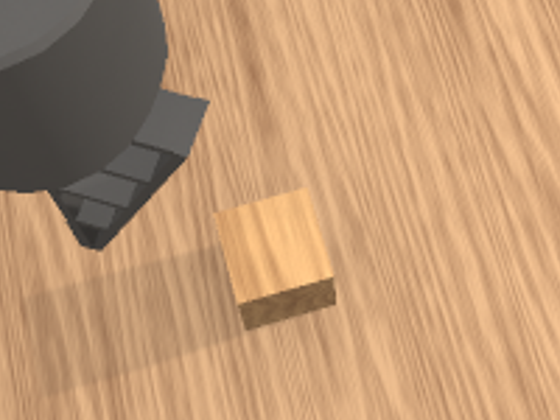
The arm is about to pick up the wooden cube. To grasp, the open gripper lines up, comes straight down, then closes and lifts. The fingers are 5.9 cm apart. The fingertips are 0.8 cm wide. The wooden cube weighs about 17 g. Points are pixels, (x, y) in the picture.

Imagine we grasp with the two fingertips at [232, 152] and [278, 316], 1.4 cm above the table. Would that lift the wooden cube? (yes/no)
yes
